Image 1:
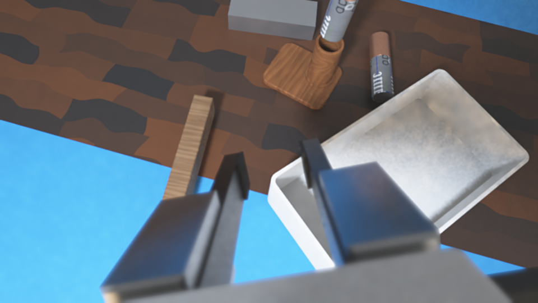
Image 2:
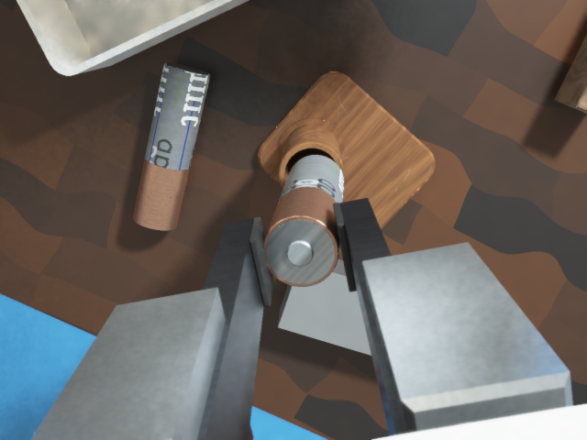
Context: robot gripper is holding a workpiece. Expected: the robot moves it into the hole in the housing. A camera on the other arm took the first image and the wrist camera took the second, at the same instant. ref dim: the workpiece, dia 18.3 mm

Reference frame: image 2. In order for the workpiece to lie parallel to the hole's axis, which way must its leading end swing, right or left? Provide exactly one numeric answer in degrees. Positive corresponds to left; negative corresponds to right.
4
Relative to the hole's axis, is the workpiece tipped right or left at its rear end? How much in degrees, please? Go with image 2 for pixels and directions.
Left, 4°
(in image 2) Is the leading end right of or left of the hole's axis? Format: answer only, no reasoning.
Right
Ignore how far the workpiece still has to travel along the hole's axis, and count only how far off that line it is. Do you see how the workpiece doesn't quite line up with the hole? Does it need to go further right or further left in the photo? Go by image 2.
It needs to go further left.
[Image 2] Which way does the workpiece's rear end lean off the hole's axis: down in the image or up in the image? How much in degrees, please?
Down, 2°
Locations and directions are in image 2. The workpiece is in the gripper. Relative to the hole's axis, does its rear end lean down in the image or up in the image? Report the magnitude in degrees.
Down, 2°
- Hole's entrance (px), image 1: [330, 42]
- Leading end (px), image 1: [331, 32]
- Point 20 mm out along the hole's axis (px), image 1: [335, 24]
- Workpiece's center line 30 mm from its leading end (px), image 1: [343, 1]
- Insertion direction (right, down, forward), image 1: [-0.06, 0.39, 0.92]
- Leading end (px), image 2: [316, 181]
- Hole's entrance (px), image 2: [311, 174]
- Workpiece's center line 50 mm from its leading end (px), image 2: [304, 231]
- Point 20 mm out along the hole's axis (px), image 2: [311, 188]
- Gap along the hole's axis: 12 mm
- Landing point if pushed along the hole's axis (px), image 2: [315, 173]
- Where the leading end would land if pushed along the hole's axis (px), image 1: [328, 43]
